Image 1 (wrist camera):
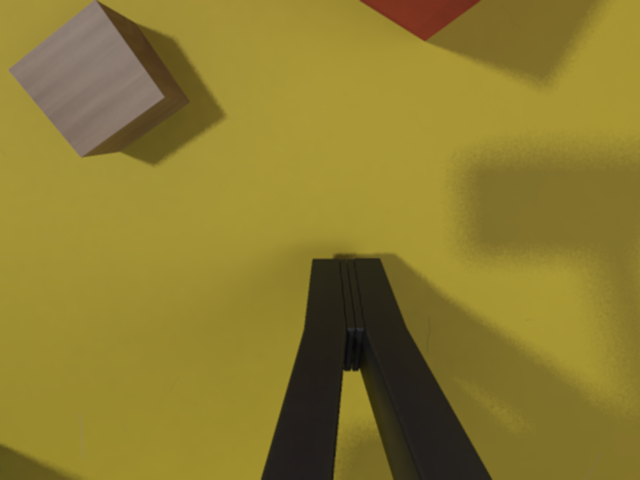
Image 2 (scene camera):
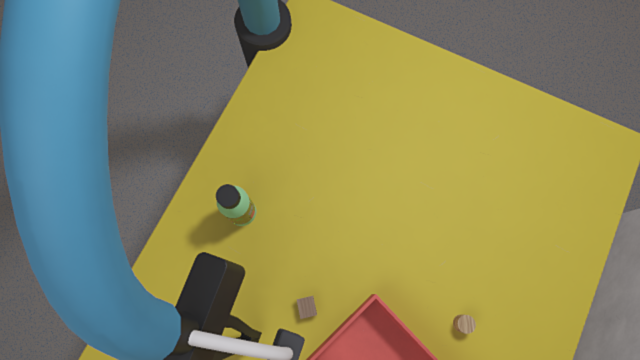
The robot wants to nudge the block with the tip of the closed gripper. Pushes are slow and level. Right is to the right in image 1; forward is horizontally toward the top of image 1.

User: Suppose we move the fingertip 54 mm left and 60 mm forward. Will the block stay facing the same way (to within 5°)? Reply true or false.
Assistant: false
